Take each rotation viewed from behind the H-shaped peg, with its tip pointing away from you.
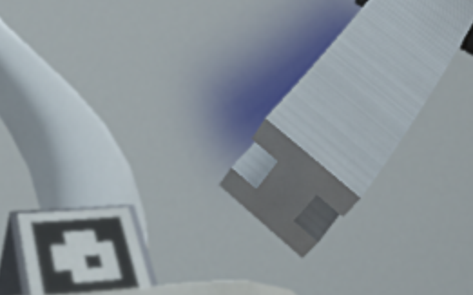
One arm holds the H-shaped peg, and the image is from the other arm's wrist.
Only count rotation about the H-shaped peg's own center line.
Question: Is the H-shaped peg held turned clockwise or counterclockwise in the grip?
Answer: Counterclockwise
